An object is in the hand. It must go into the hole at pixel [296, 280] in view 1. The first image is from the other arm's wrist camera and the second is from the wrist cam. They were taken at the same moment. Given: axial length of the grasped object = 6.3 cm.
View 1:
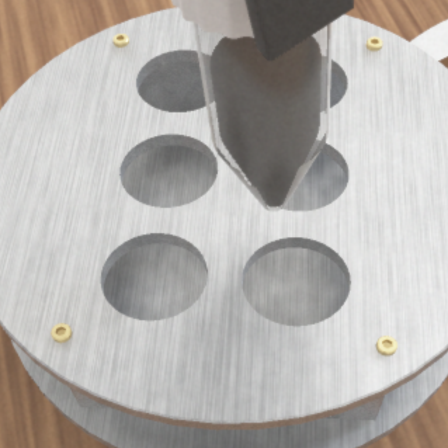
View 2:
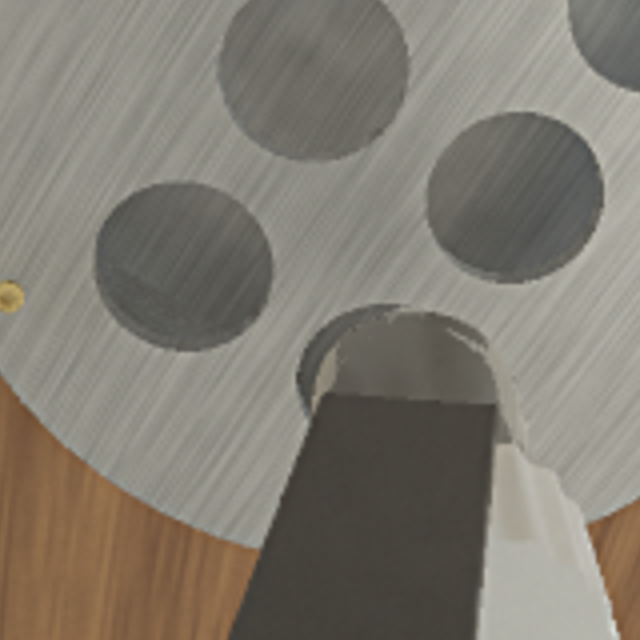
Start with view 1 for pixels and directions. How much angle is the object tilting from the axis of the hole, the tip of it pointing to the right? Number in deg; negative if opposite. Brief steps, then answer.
Tip at (274, 201)
30 mm back along its center line: (266, 83)
If it were straight, that would be at (278, 80)
The difference has a component of 11.4 px to the left
At about 5.78 px/mm, that's 11.4 / 5.78 = 2.0 mm
Its tail end leans asin(2.0 / 30) = 4° that way, so its tip points to the right
So: 4
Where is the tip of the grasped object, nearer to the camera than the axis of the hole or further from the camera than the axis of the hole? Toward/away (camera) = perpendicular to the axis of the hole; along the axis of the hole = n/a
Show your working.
View 1: tip at (274, 201), hole at (296, 280)
View 2: tip at (408, 327), hole at (383, 383)
Let g be the gap along the axis, d the offset away from view 1's camera, and s the offset to the right in view 1
s ≈ -5.7 mm
In view 1 it looks 16.1 mm out along the axis: 0.59 g + 0.81 d + 0.02 s = 16.1
In view 2 it looks -6.2 mm out along the axis: 0.48 g - 0.64 d + 0.6 s = -6.2
Solving: g = 10.6 mm, d = 12.3 mm
So: further
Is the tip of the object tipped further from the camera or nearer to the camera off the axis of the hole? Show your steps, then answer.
Tip at (274, 201)
30 mm back along its center line: (266, 83)
If it were straight, that would be at (278, 80)
The difference has a component of 3.3 px nearer to the camera
At about 4.0 px/mm, that's 3.3 / 4.0 = 0.8 mm
Its tail end leans asin(0.8 / 30) = 2° that way, so its tip points further from the camera
So: further
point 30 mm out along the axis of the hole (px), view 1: (304, 179)
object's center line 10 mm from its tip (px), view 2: (411, 363)
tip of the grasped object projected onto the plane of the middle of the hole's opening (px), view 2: (400, 292)
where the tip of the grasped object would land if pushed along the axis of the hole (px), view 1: (273, 234)
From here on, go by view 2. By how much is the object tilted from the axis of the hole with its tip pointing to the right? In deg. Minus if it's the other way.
4
